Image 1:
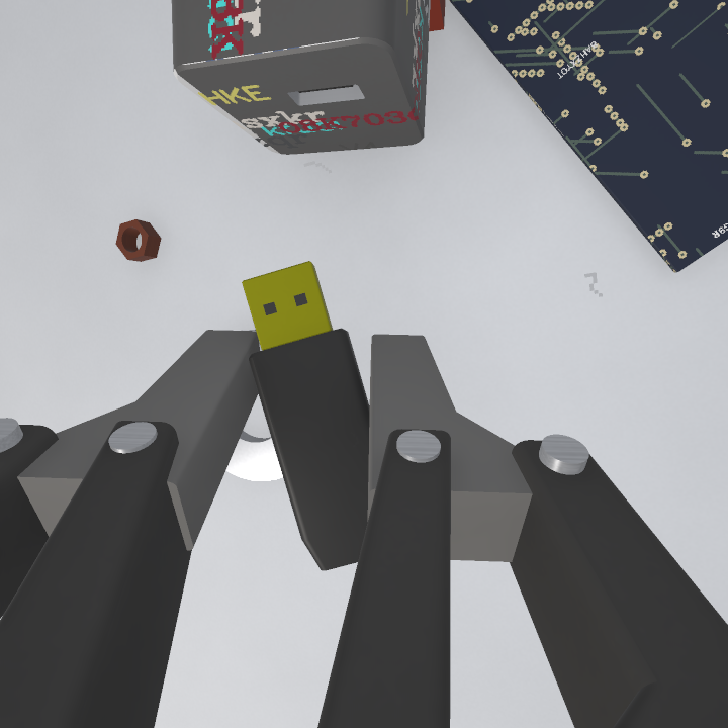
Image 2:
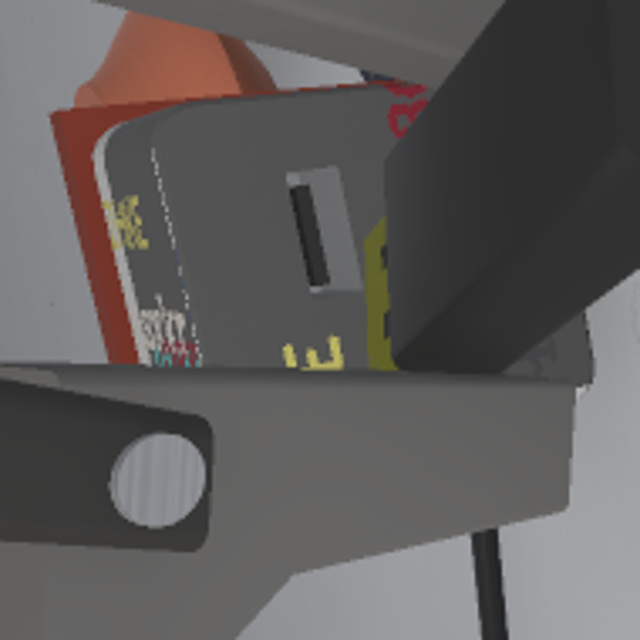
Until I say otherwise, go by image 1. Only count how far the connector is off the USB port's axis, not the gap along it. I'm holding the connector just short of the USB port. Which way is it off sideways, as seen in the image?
Left.

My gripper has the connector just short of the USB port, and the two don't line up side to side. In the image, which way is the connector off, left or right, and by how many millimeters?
Left, 7.6 mm

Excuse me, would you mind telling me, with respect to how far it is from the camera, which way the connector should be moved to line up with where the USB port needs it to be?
Farther from the camera

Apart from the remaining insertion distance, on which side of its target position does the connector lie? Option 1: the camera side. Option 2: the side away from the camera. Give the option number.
1

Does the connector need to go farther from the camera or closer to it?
Farther from the camera, by 2.4 mm.

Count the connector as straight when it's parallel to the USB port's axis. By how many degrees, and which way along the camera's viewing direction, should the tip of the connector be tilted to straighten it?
8° toward the camera

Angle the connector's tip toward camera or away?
toward

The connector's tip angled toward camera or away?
away

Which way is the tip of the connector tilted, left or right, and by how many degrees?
Left, 17 degrees

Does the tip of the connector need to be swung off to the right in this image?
Yes.
